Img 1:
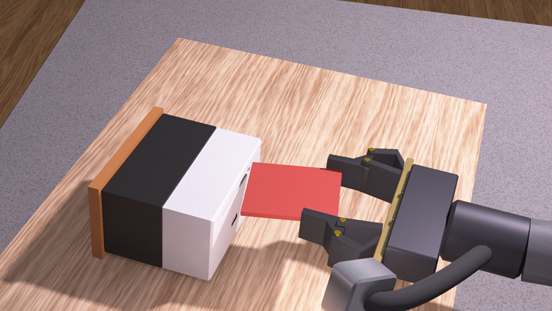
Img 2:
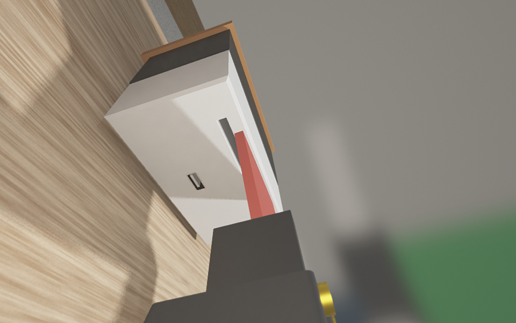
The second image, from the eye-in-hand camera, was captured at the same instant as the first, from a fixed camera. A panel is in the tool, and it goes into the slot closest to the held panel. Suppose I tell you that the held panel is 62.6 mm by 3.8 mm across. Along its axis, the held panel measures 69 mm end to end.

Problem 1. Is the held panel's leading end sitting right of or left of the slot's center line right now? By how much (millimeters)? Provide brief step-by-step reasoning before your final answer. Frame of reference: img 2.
Leading end at (256, 174), slot at (243, 168)
Gap along the axis ≈ 8.2 mm
Pushed straight in, it lands at (255, 163)
Its miss has a component of 12.1 px right
Scale that way ≈ 1.87 px/mm
Offset = 12.1 / 1.87 = 6.5 mm
Final answer: right, 6.5 mm
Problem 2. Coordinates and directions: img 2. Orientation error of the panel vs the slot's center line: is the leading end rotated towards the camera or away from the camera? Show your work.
Leading end at (256, 174)
20 mm back along its center line: (265, 208)
If it were straight, that would be at (260, 204)
The difference has a component of 5.0 px away from the camera
At about 1.46 px/mm, that's 5.0 / 1.46 = 3.4 mm
Its rear end leans asin(3.4 / 20) = 10° that way, so its leading end points towards the camera
Final answer: towards
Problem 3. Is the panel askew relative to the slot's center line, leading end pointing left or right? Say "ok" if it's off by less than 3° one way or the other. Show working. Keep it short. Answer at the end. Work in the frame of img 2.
Leading end at (256, 174)
20 mm back along its center line: (265, 208)
If it were straight, that would be at (260, 204)
The difference has a component of 4.5 px right
At about 2.21 px/mm, that's 4.5 / 2.21 = 2.0 mm
Its rear end leans asin(2.0 / 20) = 6° that way, so its leading end points left
Final answer: left
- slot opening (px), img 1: (236, 191)
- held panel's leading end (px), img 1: (246, 187)
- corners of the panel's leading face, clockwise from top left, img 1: (252, 161), (252, 165), (240, 215), (240, 211)
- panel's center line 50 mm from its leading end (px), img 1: (313, 193)
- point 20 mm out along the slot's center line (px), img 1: (261, 198)
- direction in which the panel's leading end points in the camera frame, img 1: [-0.99, -0.09, 0.08]
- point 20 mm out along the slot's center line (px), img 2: (245, 195)
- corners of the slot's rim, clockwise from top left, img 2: (217, 120), (226, 117), (263, 203), (257, 205)
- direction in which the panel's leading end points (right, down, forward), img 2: [-0.19, -0.74, 0.65]
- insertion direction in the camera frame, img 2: [-0.09, -0.62, 0.78]
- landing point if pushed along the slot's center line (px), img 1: (236, 185)
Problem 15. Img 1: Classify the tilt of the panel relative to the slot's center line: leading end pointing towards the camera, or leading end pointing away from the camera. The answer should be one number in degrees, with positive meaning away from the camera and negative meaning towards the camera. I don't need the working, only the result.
-6
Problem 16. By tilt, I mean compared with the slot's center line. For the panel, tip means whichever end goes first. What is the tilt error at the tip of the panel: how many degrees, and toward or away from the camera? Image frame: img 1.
6° toward the camera
